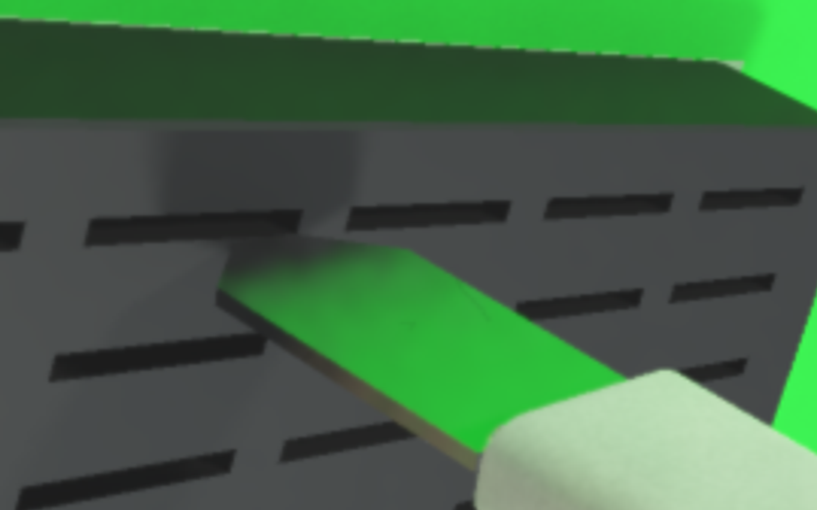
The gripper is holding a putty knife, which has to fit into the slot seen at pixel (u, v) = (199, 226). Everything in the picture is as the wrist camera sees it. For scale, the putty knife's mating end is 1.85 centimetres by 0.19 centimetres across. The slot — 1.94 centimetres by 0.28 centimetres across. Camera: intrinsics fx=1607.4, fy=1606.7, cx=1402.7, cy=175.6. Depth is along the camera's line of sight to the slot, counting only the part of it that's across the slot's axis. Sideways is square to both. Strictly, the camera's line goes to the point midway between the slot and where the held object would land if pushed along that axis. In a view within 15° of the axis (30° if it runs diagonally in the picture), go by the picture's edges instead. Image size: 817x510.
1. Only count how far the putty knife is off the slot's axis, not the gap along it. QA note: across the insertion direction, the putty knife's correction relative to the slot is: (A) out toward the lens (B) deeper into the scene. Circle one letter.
A
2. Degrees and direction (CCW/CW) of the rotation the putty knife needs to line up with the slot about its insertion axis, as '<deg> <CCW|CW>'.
8 CW
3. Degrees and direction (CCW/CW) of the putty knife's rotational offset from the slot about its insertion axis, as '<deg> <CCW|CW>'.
8 CCW
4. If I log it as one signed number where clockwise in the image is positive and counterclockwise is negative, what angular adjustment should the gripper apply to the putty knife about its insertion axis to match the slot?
8°
